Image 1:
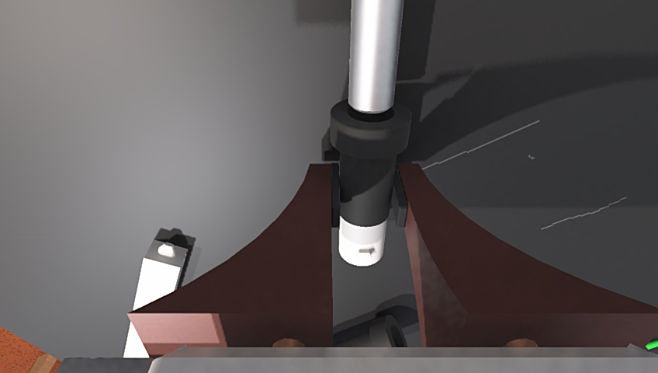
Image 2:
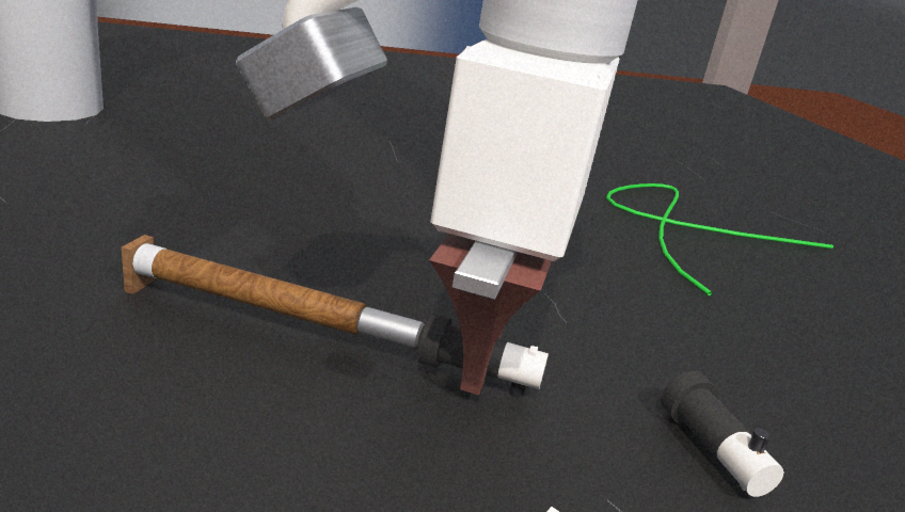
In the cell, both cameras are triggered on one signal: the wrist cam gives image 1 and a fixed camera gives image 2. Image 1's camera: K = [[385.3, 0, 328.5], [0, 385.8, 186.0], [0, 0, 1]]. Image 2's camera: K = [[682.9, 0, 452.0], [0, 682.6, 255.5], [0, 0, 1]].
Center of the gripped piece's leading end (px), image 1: (370, 111)
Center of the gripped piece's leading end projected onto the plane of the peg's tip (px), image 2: (421, 336)
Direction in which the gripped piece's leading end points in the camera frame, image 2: [-0.95, -0.25, 0.19]
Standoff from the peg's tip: 1.9 mm
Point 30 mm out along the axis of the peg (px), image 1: (364, 196)
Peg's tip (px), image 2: (421, 336)
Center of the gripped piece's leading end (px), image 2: (425, 337)
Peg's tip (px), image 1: (370, 105)
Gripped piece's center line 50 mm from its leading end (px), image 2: (541, 370)

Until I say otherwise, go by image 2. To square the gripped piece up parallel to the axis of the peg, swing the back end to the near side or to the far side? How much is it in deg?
0°
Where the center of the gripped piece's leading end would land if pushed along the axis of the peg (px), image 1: (371, 104)
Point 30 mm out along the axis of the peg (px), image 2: (489, 355)
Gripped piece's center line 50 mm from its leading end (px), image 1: (361, 247)
